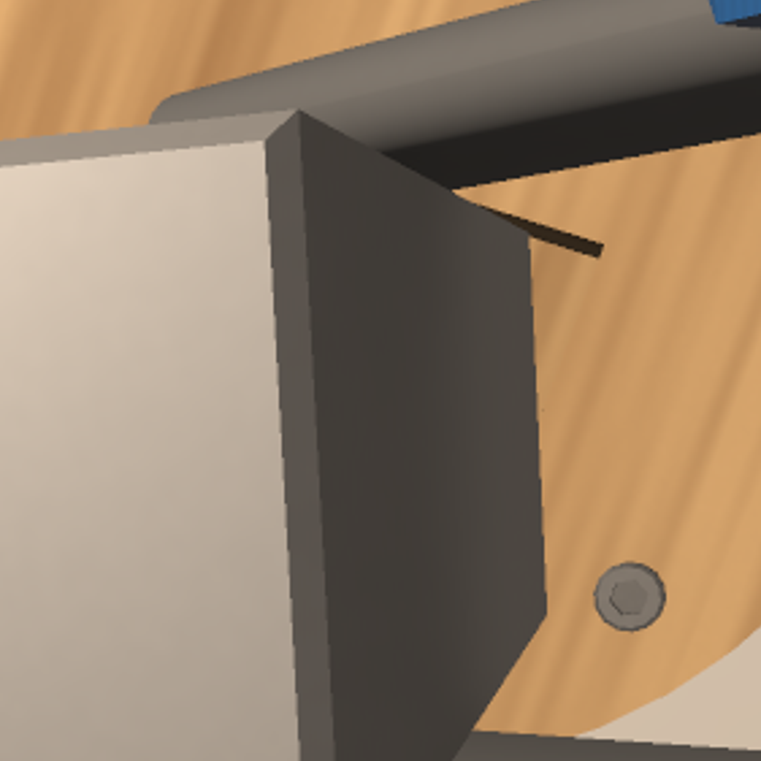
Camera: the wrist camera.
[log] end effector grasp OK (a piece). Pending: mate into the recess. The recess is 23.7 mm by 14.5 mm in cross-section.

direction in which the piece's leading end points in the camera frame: [0.31, -0.11, 0.95]
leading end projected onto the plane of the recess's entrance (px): (504, 428)
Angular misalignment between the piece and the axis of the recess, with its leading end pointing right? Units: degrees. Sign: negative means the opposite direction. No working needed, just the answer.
-2
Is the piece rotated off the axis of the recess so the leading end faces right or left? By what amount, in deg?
left, 2 deg
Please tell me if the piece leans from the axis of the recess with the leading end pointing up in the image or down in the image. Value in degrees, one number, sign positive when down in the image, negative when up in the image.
-2
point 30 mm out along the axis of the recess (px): (389, 353)
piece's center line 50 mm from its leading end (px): (274, 478)
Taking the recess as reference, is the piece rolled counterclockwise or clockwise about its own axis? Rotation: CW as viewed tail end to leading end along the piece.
counterclockwise
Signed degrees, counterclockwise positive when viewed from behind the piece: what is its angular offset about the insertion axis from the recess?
+23
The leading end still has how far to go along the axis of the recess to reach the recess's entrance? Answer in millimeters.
Can't tell exactly when looking along the axis: about 26 to 46 mm. A side view would help.
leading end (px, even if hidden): (424, 431)
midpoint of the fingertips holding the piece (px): (266, 472)
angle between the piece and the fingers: 53 deg
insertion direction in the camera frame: [0.34, -0.08, 0.94]
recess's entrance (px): (458, 363)
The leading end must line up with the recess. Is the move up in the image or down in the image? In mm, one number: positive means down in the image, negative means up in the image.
-5.0
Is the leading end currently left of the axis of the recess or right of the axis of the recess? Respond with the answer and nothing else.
right
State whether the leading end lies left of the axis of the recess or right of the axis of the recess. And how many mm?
right, 3.5 mm
